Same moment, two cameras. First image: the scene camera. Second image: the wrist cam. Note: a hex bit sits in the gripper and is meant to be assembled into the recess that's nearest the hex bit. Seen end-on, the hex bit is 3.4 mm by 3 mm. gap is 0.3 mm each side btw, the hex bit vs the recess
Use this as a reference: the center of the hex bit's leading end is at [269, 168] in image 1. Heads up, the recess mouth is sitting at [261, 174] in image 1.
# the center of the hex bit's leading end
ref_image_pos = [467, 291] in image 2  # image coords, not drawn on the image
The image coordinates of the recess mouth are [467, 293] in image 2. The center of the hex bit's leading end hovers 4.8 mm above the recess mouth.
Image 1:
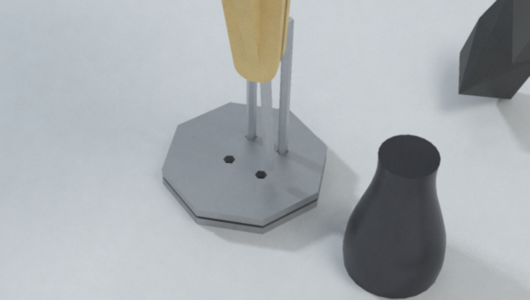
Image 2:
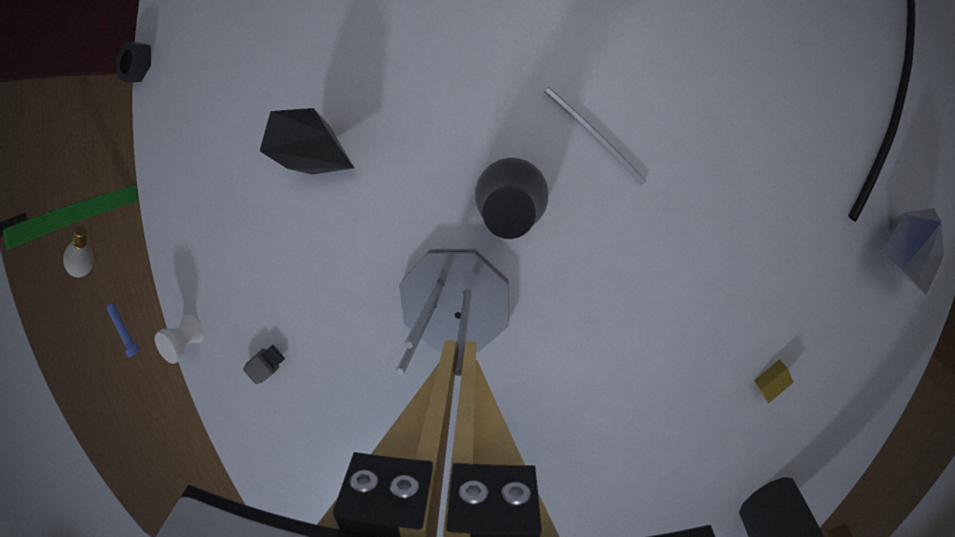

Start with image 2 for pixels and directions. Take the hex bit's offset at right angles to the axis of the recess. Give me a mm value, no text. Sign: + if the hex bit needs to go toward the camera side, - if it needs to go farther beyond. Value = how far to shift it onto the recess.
-3
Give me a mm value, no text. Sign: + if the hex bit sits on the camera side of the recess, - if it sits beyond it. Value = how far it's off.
3
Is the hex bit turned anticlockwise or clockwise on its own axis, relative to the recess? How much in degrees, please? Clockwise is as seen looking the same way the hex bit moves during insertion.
Unclear from this view: probably between 4.0° clockwise and 25.0° anticlockwise. I'd look again from closer, or from another side.
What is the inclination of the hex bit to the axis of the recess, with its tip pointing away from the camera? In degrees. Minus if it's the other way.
-0.4
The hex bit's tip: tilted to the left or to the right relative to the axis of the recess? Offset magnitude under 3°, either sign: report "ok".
Left
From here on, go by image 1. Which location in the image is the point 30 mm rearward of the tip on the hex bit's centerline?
[266, 104]
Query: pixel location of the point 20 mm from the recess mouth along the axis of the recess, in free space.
[262, 130]
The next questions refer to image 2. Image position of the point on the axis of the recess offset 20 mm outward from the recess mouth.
[460, 312]
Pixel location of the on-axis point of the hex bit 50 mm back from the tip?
[460, 355]
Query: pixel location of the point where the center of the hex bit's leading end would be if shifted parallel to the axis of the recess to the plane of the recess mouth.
[469, 287]
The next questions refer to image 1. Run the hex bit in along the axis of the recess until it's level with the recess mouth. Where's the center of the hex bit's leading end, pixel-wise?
[268, 178]
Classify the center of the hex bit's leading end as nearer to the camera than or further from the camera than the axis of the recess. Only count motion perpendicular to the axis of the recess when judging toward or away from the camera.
Nearer
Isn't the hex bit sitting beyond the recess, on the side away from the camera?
No
